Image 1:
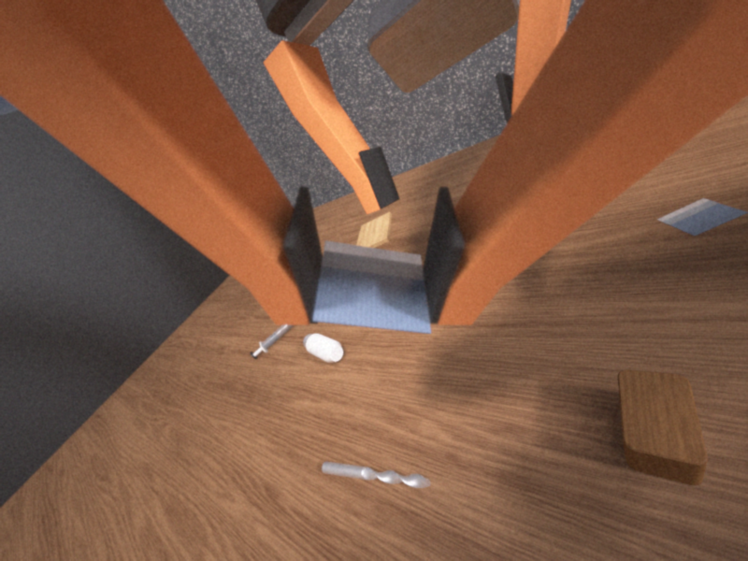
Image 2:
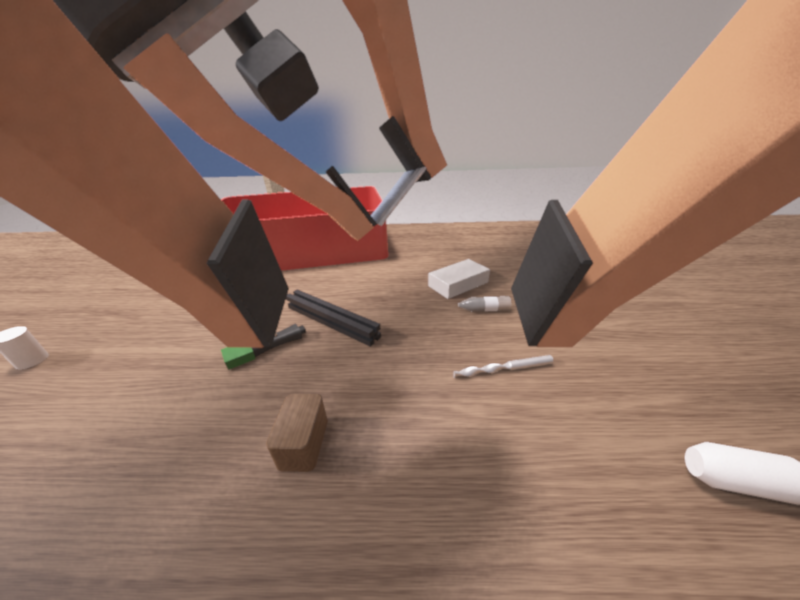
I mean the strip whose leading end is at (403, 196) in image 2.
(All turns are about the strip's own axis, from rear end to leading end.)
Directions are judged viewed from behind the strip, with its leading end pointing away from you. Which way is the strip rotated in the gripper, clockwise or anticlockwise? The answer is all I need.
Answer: clockwise
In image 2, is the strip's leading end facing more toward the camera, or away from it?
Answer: toward
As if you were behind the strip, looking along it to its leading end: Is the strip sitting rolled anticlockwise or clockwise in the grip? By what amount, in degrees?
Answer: clockwise, 12°
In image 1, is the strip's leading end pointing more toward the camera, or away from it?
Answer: away
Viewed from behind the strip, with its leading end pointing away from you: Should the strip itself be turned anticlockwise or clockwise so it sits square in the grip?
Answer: anticlockwise
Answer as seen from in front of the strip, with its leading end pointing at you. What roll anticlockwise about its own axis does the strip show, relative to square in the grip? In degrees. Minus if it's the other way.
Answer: 12
